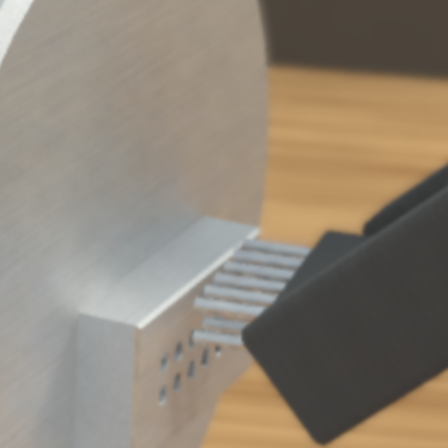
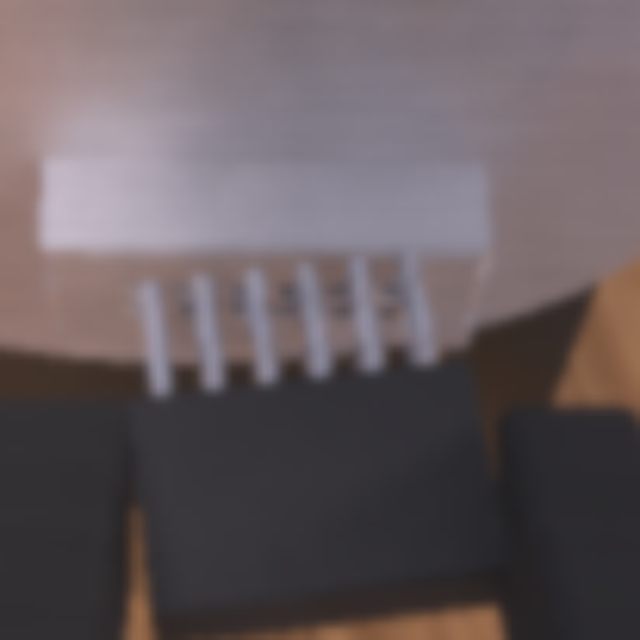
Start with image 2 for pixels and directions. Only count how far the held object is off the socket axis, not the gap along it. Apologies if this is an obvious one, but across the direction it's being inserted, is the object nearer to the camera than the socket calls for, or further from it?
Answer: nearer

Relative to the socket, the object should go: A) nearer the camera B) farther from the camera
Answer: B

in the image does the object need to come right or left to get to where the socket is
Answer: left

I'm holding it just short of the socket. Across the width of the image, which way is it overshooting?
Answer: To the right.

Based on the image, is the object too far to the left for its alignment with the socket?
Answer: No

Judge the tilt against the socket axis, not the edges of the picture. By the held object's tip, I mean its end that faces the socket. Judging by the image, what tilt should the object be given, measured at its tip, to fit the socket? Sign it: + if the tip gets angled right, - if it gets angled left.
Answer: 8°
